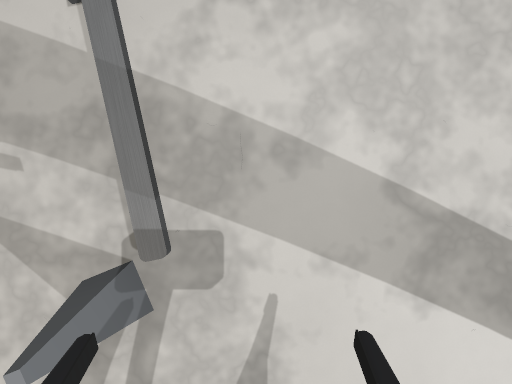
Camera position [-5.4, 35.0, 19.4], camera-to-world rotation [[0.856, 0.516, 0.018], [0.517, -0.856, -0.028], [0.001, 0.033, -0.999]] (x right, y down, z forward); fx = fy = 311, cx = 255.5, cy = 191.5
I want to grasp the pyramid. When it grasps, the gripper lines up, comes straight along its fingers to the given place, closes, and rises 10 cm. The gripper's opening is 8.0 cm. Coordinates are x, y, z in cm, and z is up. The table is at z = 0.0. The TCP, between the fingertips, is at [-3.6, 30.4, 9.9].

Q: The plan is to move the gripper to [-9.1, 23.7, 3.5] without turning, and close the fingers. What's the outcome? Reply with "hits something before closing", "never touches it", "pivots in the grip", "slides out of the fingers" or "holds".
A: holds

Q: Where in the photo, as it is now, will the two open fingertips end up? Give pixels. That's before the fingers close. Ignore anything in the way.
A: [3, 332] and [157, 331]

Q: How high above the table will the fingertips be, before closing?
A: 3.5 cm

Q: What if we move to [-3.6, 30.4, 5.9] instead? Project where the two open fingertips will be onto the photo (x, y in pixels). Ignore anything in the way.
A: [143, 294] and [325, 291]

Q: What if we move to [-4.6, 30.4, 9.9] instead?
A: [70, 325] and [328, 322]

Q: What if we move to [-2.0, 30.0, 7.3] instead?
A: [163, 334] and [364, 332]

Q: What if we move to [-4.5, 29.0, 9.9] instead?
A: [51, 362] and [308, 359]
